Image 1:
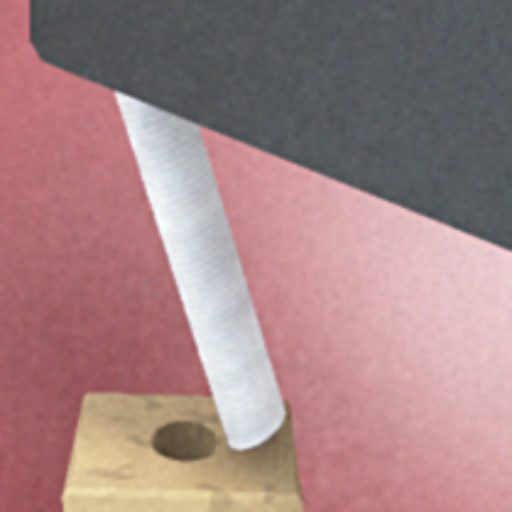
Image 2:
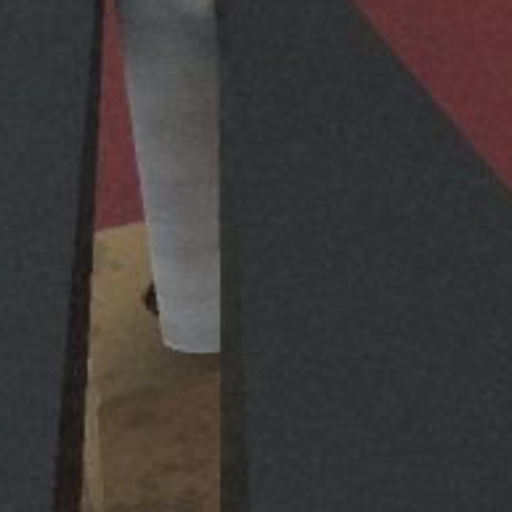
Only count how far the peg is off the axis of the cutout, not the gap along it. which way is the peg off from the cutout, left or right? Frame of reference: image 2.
right
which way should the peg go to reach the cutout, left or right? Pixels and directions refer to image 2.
left
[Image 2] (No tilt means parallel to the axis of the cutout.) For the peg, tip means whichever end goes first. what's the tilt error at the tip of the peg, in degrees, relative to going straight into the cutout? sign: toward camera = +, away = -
+18.2°
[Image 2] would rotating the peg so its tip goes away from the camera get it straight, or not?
yes
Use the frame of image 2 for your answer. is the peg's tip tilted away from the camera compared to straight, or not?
no
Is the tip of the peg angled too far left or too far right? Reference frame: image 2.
Too far right
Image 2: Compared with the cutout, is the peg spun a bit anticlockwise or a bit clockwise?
clockwise
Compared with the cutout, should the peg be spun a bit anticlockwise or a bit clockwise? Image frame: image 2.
anticlockwise
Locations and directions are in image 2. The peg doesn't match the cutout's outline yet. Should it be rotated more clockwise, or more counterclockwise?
It should be rotated more counterclockwise.
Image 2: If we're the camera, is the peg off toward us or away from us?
toward us
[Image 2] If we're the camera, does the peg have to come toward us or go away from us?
away from us
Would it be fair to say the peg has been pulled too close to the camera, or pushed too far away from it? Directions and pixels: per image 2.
pulled
